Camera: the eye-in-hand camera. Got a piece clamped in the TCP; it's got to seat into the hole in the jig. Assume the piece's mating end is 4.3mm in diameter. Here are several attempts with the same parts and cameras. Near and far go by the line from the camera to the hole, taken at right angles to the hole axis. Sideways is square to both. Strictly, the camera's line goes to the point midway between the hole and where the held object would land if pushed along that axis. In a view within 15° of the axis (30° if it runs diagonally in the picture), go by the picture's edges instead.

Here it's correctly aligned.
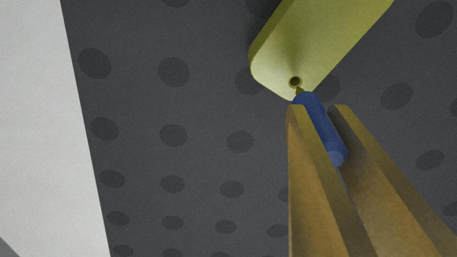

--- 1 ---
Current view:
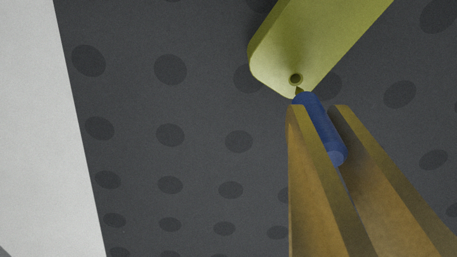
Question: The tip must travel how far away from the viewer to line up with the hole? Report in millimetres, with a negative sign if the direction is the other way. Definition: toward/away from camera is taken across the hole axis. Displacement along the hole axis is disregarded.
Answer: -3.0
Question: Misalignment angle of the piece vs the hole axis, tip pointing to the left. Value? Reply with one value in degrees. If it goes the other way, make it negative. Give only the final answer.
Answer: 0
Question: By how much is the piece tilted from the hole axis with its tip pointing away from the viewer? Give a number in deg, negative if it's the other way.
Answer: 0
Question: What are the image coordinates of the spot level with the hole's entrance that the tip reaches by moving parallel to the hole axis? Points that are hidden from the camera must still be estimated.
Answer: (296, 85)

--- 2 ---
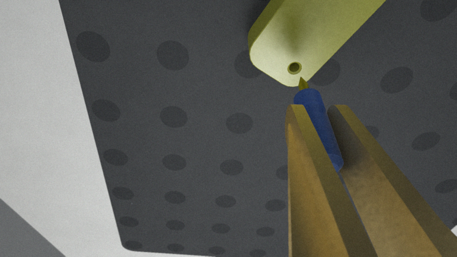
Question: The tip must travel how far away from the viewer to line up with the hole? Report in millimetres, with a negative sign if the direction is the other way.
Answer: -0.6
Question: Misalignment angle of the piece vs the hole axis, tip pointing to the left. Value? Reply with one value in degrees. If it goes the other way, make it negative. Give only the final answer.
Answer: -2
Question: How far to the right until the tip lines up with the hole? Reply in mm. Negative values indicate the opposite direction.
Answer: -1.3
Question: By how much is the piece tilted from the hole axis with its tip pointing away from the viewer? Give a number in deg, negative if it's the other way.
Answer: -3
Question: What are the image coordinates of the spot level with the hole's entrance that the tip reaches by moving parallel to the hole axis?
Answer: (297, 68)

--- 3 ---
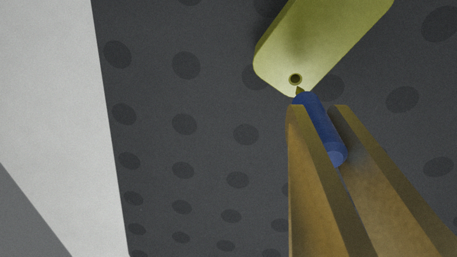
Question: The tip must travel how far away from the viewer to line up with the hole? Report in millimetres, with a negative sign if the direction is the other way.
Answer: +2.0
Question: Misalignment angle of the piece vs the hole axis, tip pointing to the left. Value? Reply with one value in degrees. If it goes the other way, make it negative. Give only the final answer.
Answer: +7
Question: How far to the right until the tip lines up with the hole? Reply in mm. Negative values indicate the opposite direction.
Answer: -0.4
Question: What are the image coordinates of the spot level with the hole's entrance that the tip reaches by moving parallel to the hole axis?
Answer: (295, 75)

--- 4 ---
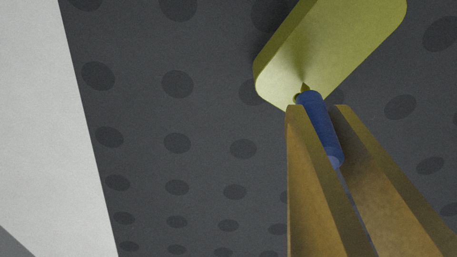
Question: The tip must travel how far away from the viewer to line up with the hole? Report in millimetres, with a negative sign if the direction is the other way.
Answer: +7.6
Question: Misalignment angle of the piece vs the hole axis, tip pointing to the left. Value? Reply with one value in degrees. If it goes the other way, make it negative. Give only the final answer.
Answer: -3
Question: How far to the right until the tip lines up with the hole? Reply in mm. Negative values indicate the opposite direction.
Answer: -4.1
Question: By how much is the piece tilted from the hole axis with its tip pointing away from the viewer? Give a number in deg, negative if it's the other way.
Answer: +2
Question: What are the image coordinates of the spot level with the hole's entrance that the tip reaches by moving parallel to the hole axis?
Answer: (303, 82)

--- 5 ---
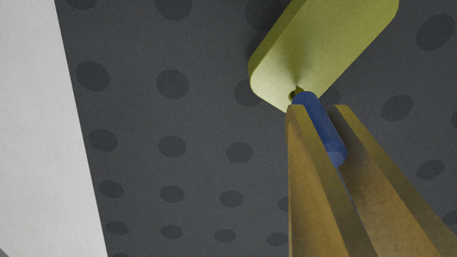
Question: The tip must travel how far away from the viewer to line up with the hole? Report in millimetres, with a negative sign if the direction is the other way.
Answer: +4.7
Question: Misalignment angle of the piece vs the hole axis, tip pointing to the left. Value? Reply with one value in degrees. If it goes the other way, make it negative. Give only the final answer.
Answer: 0
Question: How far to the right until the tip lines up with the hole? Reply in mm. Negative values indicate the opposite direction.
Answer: -2.4
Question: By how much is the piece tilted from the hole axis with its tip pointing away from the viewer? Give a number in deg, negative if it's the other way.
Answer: 0
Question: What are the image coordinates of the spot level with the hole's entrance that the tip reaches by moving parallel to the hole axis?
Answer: (296, 86)

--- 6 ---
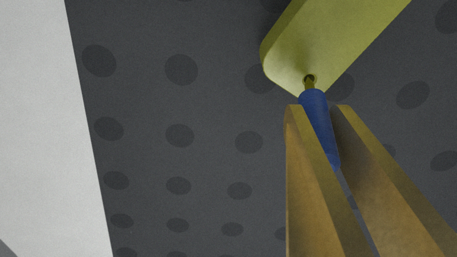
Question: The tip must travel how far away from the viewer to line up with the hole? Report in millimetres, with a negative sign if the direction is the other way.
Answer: +1.8
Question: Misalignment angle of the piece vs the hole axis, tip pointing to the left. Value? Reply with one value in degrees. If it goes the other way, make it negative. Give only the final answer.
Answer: -11
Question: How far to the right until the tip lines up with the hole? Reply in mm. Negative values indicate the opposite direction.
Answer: +0.1
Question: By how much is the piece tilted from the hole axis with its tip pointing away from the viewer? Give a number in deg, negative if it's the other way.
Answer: -5
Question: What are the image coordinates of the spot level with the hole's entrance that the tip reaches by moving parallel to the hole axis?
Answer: (307, 77)

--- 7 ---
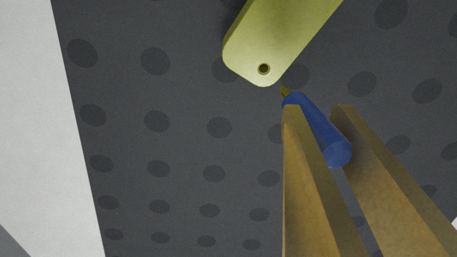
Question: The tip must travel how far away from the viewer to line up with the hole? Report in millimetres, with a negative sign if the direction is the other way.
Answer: -2.4
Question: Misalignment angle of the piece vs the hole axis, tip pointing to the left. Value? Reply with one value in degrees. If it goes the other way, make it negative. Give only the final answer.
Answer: +11
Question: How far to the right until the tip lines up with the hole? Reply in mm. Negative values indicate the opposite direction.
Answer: -5.5
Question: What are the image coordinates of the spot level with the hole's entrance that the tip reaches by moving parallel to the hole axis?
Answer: (274, 69)
